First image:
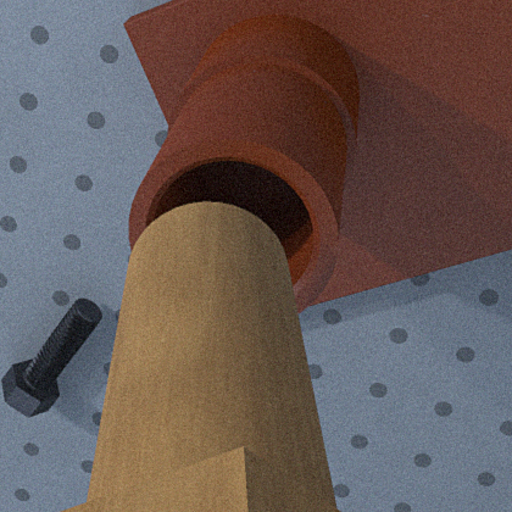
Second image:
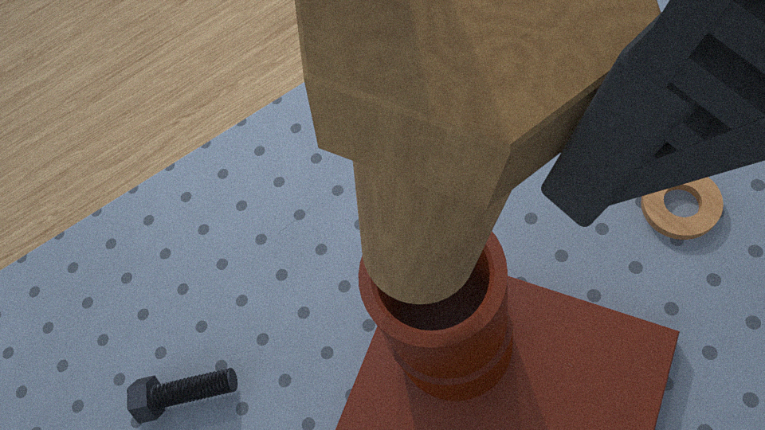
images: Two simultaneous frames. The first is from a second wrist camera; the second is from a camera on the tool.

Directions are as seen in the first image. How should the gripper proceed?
Swing the grasped peg's tail end 8° left and 7° away from the camera, pivoting on its tip. Move the grasped peg 2 mm right. Then guide it straight in.
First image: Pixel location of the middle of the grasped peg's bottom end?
(208, 277)
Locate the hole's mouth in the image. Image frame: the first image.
(231, 238)
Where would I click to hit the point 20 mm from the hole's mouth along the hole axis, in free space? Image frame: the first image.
(215, 290)
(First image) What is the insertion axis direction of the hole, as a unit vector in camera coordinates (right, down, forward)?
[0.17, -0.39, 0.91]
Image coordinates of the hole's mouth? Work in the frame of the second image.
(431, 272)
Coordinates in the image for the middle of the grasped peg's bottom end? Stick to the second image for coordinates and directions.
(419, 247)
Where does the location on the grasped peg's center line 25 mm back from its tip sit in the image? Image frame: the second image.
(425, 213)
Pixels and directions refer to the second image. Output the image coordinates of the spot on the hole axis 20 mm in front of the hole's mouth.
(423, 246)
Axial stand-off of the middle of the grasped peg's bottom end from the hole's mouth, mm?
16 mm
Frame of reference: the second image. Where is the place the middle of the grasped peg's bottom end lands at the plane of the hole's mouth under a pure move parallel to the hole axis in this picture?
(426, 268)
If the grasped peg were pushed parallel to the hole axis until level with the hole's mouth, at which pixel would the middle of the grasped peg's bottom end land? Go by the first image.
(221, 238)
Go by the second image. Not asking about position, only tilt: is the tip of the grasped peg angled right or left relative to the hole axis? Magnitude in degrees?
8° left
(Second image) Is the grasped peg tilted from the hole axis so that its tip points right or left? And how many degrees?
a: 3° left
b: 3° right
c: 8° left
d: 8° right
c
